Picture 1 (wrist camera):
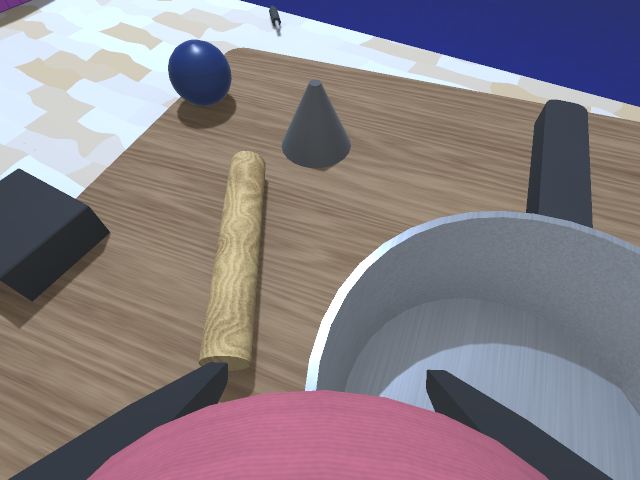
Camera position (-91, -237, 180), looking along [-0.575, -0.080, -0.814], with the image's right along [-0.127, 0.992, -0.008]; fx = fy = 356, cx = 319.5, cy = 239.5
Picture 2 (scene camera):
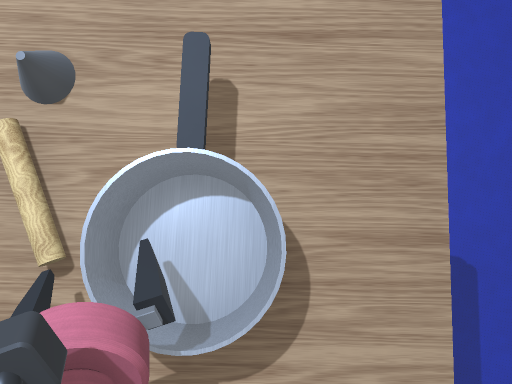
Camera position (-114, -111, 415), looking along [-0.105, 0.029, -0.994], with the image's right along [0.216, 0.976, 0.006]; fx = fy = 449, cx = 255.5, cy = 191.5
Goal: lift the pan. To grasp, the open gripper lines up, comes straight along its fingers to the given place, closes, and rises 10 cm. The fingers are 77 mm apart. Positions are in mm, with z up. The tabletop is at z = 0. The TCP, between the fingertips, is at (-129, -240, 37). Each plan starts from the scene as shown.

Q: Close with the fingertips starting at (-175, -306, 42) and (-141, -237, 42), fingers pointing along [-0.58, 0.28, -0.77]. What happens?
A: A finger hits the pan on the way in.

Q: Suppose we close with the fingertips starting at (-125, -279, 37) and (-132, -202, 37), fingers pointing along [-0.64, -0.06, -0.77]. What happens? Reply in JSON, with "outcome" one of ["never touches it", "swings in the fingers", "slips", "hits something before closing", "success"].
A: {"outcome": "swings in the fingers"}
